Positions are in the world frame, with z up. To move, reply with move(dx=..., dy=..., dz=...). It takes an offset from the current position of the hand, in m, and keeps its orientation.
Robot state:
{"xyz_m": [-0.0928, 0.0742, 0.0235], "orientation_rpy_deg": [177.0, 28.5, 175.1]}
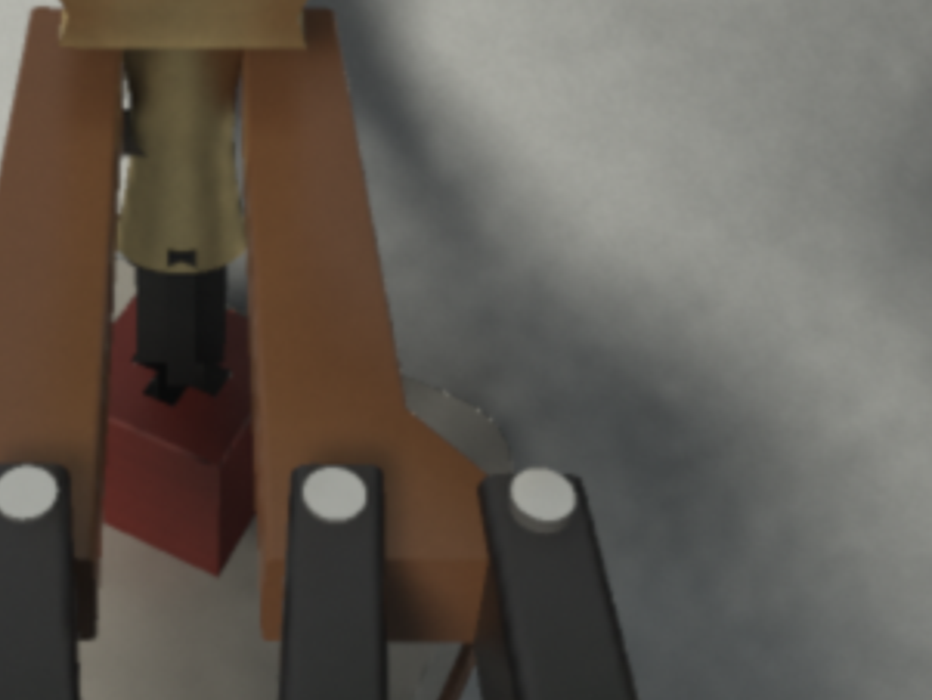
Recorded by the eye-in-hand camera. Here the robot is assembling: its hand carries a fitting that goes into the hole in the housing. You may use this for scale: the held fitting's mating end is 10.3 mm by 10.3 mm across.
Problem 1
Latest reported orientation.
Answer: [177.0, 28.5, 175.1]

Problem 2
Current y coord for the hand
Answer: 0.0742
